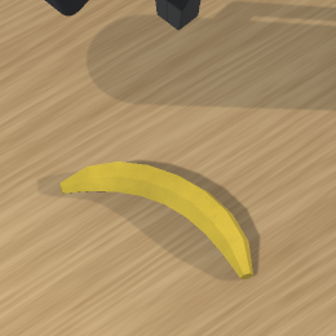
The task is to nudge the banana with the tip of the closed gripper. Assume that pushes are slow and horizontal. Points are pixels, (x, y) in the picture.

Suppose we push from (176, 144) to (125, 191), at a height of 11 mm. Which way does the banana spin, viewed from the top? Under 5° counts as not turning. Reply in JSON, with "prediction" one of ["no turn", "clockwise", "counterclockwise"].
{"prediction": "counterclockwise"}
